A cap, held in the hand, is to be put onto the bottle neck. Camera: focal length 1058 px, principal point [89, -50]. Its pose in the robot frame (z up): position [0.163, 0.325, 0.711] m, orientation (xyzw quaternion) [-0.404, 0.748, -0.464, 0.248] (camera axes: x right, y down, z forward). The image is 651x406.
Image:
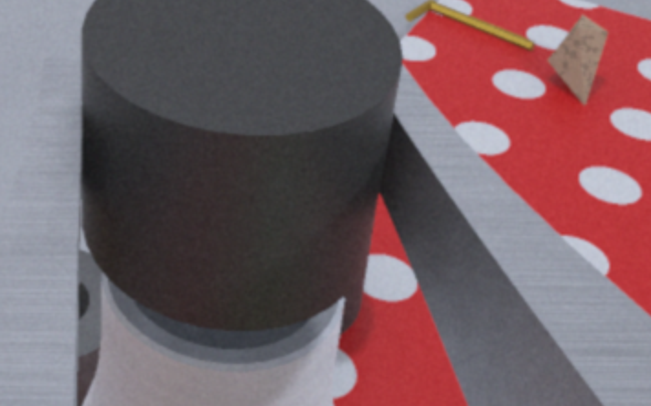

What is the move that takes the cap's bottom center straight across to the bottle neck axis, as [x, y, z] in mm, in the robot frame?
[-1.8, 1.2, 0.0]

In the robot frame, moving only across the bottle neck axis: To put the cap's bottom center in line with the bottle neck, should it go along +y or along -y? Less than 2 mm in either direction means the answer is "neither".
neither

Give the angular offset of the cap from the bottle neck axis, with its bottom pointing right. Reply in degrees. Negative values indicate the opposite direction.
-0.4

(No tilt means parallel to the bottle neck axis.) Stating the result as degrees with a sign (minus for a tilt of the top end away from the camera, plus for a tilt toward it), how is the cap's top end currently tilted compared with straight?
+2.4°

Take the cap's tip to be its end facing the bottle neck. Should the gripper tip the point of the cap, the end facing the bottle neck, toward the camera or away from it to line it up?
Toward the camera

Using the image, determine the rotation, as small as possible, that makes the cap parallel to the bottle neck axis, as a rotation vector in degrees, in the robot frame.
[1, 2, 0]

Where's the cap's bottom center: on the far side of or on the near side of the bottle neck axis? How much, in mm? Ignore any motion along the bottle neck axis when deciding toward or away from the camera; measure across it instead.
Far side, 2 mm

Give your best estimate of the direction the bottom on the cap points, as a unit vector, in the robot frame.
[0.04, -0.02, -1.00]

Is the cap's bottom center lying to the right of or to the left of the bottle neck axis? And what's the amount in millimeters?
0 mm

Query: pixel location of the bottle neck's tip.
[221, 272]

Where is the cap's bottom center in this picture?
[223, 219]

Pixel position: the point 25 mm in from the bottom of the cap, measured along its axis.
[236, 66]

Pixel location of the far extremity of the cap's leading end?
[230, 130]

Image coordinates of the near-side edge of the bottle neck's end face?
[215, 362]

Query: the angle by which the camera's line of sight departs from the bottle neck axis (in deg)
47.0°

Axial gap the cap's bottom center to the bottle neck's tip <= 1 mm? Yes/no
No

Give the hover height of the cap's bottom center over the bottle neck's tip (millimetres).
7 mm

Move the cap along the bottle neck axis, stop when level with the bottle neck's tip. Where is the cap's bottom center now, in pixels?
[220, 260]

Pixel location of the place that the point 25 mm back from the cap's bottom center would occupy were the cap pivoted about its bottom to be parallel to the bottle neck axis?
[235, 61]
